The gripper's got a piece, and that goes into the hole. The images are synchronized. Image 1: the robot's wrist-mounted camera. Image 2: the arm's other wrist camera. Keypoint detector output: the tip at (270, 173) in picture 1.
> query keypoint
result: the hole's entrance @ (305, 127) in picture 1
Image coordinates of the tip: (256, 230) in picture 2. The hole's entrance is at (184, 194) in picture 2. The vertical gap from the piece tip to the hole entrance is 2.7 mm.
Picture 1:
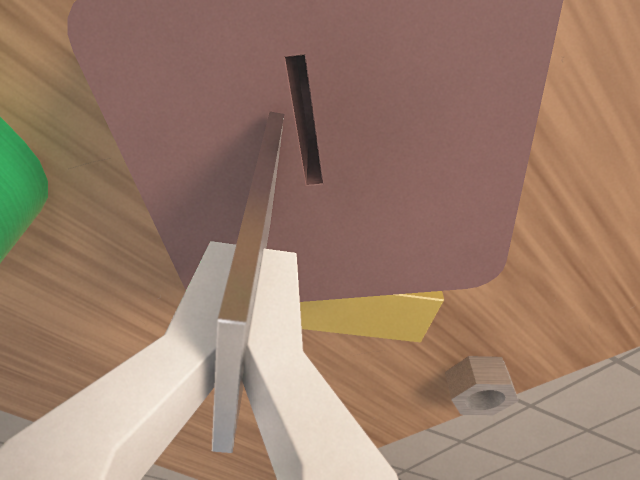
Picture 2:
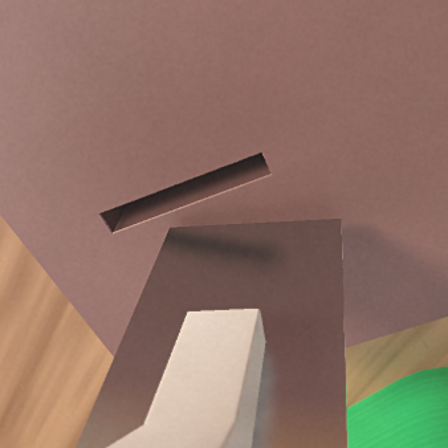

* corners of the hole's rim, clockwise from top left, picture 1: (284, 57), (304, 55), (322, 183), (306, 185)
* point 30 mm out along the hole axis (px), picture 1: (300, 205)
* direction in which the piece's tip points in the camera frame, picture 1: [0.00, -0.62, 0.78]
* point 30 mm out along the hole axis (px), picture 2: (151, 290)
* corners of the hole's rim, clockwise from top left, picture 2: (100, 214), (261, 153), (271, 174), (112, 232)
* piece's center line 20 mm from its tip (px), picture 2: (243, 295)
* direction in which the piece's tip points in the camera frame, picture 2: [0.00, -0.62, 0.78]
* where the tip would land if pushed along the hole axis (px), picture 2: (257, 223)
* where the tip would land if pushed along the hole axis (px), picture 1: (270, 167)
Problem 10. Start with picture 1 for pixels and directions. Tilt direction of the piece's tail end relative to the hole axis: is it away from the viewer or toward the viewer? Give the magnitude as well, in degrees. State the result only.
toward, 3 degrees
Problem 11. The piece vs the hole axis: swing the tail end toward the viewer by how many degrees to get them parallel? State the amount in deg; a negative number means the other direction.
-3
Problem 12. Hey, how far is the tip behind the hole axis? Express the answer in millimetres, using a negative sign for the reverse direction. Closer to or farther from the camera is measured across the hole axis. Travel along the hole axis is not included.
11.9
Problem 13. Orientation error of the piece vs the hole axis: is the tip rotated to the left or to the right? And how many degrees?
right, 1 degree
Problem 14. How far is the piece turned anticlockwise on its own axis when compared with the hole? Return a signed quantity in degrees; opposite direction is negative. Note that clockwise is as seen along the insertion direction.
-17
